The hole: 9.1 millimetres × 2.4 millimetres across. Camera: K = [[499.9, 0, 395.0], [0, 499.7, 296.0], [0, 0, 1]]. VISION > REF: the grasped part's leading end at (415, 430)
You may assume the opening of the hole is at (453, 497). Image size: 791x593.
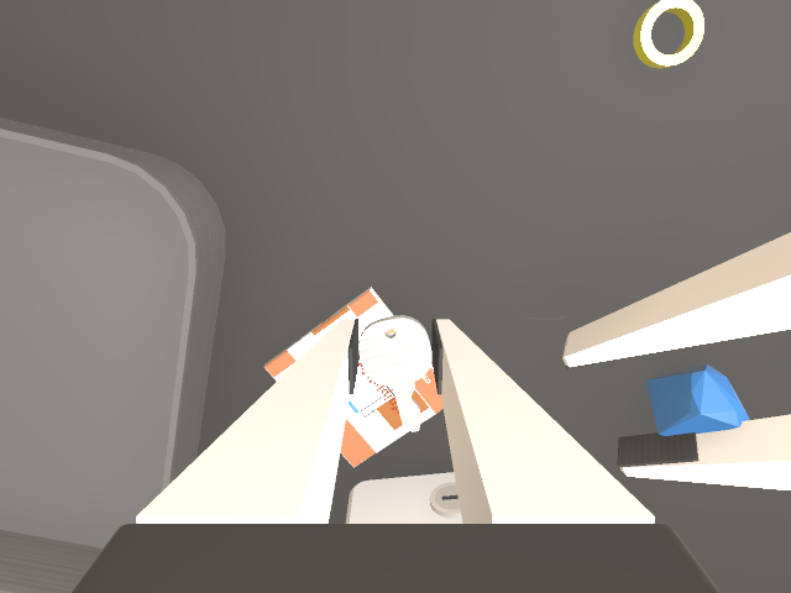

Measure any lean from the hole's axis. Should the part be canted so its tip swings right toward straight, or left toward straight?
Left
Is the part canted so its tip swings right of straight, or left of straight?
Right
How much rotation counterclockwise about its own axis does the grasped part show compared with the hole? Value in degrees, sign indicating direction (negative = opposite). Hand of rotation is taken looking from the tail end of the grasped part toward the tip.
0.0
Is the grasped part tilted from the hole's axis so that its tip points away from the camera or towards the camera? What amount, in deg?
0.2° away
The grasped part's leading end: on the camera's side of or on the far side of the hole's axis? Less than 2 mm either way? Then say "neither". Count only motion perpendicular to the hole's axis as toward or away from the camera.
far side
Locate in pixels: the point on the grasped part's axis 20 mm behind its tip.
(404, 385)
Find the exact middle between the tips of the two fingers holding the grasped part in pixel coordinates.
(395, 338)
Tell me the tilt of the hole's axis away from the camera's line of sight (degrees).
51.5
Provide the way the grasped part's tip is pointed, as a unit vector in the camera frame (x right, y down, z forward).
[0.23, 0.93, 0.27]
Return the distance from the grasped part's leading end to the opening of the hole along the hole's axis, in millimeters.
30
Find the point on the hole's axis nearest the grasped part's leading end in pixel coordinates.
(447, 433)
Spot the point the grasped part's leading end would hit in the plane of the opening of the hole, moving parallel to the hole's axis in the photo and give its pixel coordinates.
(422, 492)
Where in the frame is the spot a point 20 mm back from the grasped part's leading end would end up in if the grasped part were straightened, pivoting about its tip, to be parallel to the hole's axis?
(410, 384)
